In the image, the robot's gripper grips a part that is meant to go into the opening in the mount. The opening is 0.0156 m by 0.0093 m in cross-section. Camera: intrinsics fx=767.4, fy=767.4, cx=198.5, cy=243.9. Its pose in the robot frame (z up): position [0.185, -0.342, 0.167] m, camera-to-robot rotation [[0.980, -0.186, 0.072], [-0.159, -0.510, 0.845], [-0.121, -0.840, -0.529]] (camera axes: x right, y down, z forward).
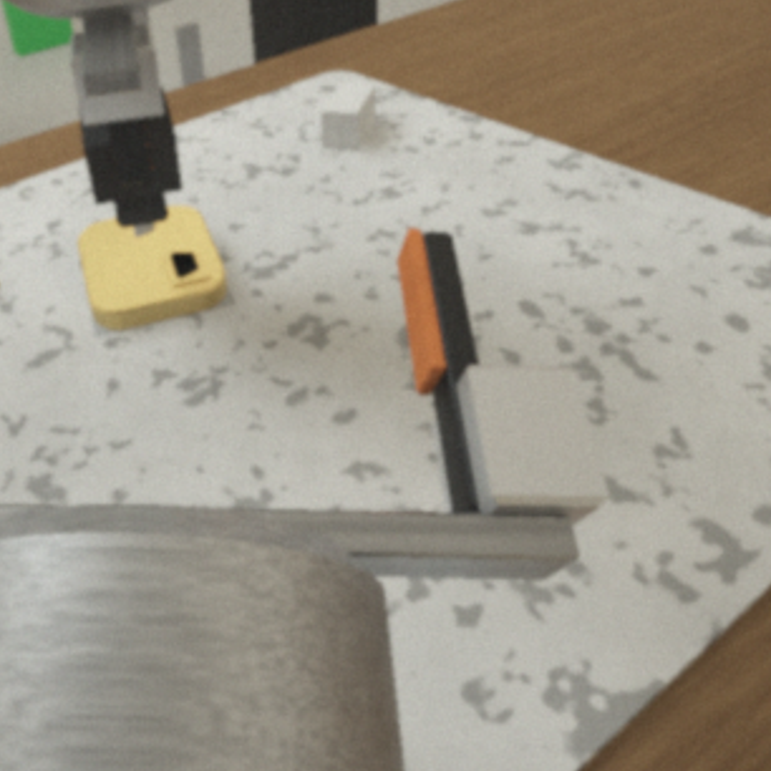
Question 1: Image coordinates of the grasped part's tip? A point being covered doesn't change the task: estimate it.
[143, 224]
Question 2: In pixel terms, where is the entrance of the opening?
[184, 263]
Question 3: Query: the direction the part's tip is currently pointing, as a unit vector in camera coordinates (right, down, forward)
[0.09, 0.76, 0.64]
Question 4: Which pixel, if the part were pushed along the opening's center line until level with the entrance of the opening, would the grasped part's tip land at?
[152, 274]
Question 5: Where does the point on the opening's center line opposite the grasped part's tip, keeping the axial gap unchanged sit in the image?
[178, 213]
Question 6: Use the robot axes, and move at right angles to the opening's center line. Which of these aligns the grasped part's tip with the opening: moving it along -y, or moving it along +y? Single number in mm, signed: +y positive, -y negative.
3.0
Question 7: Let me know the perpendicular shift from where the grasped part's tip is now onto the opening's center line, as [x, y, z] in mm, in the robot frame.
[12.8, 3.0, 0.3]
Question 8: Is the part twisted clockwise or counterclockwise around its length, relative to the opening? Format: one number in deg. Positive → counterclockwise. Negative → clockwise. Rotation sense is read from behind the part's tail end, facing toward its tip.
-4
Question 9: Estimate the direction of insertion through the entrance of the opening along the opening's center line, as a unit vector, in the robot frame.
[-0.01, 0.14, -0.99]
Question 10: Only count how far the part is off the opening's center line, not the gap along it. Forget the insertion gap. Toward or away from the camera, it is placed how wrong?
Too much toward the camera
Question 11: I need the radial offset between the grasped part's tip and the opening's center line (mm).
13.2 mm
